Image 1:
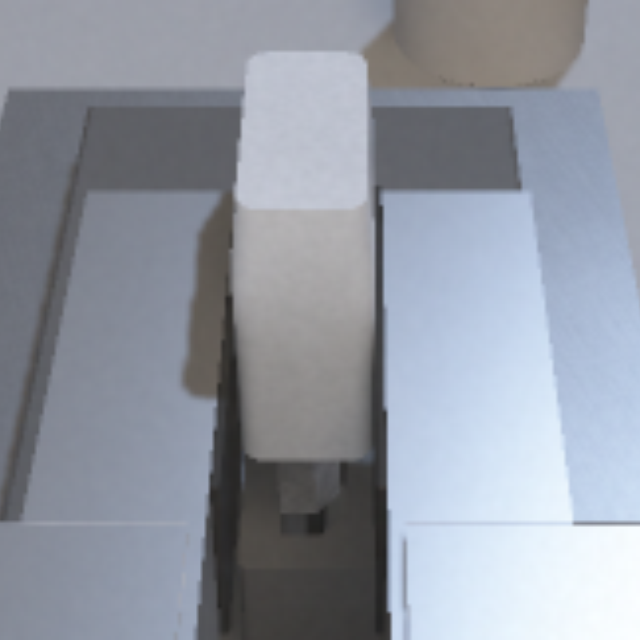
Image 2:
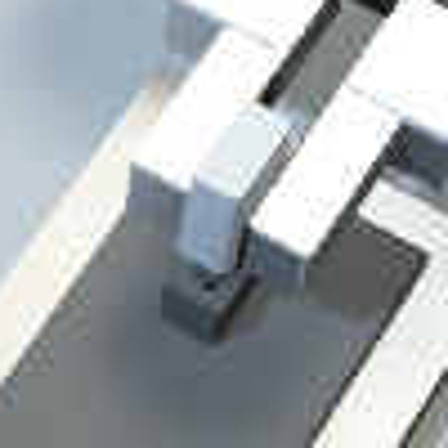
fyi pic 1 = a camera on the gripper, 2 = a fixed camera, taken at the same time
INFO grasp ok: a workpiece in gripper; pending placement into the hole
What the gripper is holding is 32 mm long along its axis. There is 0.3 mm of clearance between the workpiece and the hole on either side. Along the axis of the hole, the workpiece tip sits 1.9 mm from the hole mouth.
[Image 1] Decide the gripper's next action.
It's lined up and straight, so push it straight in.
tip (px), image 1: (311, 447)
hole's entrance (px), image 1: (315, 463)
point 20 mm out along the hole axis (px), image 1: (311, 278)
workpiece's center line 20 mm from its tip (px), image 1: (307, 258)
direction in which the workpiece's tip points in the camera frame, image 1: [0.00, 0.81, 0.59]
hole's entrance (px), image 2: (221, 254)
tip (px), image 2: (223, 249)
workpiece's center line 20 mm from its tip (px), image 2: (235, 187)
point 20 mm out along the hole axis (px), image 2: (232, 193)
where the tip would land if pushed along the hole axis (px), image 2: (222, 254)
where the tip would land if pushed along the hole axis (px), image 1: (312, 463)
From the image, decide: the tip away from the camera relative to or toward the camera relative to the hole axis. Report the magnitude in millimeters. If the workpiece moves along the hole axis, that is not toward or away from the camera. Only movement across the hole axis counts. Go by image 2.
0.1 mm toward
